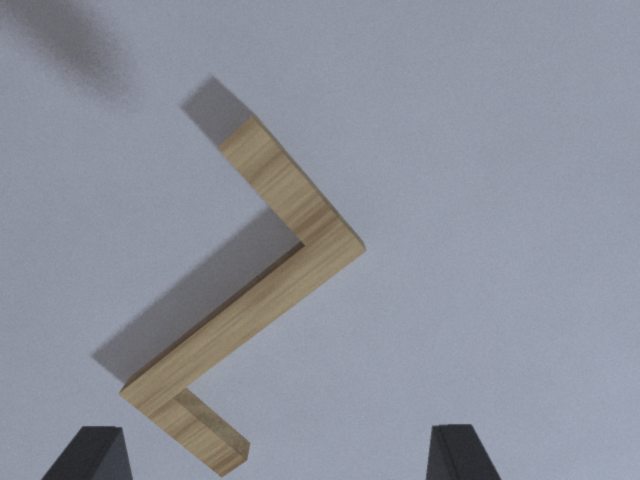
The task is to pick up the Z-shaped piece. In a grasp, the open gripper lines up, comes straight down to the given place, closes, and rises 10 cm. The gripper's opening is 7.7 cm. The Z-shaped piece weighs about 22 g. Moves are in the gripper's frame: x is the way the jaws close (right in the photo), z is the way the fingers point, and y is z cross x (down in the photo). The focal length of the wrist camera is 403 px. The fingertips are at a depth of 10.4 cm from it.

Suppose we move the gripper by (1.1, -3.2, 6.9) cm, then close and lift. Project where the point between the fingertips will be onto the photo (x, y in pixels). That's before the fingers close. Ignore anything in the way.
(318, 245)

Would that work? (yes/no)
yes
